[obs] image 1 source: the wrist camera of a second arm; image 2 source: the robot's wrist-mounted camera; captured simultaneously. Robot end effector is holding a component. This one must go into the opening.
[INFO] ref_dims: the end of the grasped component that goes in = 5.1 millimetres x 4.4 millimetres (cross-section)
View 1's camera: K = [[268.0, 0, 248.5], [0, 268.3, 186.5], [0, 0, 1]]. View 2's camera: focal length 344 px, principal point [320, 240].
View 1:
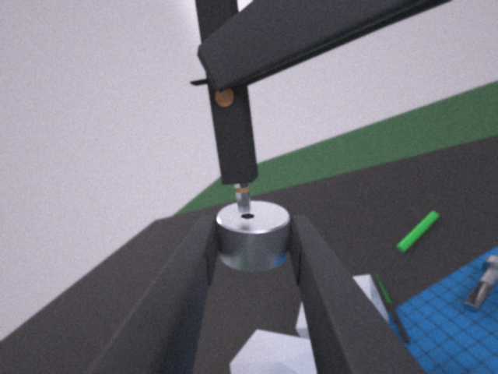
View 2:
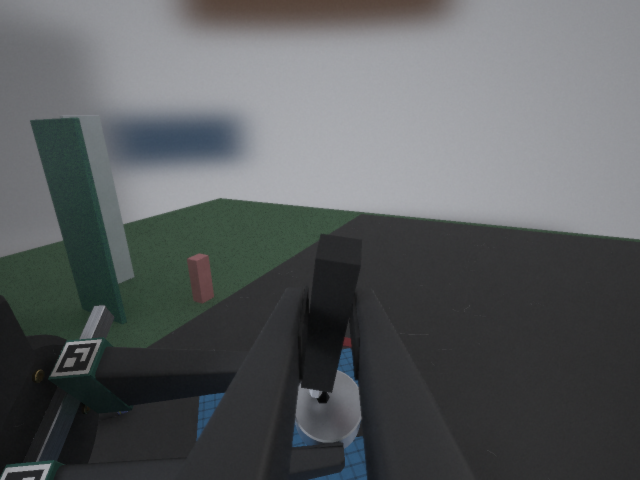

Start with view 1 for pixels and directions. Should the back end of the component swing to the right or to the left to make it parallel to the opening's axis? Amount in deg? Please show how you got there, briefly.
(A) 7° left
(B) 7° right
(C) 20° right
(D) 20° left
Tip at [245, 211]
50 mm back along its center line: [225, 66]
If it were straight, that would be at [243, 61]
The difference has a component of 17.9 px to the left
At about 3.16 px/mm, that's 17.9 / 3.16 = 5.7 mm
Its back end leans asin(5.7 / 50) = 7° that way, so its tip points to the right
Final answer: B
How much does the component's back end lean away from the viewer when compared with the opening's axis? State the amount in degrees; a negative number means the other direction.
7
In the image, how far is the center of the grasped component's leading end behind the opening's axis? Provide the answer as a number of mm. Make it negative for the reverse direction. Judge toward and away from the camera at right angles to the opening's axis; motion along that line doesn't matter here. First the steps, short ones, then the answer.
View 1: tip at [245, 211], opening at [247, 216]
View 2: tip at [315, 392], opening at [322, 397]
Let g be the gap along the axis, d the offset away from view 1's camera, and s the offset to the right in view 1
s ≈ -0.9 mm
In view 1 it looks 1.7 mm out along the axis: 0.91 g + 0.42 d = 1.7
In view 2 it looks -2.8 mm across the axis (right is positive): 1.0 d + 0.08 s = -2.8
Solving: g = 3.1 mm, d = -2.7 mm
Final answer: -2.7
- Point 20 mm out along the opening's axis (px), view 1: [247, 164]
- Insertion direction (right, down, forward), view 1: [0.01, 0.95, 0.32]
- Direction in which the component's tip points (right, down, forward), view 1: [0.12, 0.97, 0.21]
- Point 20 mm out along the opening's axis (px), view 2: [322, 376]
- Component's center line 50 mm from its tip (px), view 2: [329, 309]
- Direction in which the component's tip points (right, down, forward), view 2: [-0.09, 0.78, 0.62]
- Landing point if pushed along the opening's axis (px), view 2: [315, 395]
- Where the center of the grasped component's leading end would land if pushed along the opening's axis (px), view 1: [245, 219]
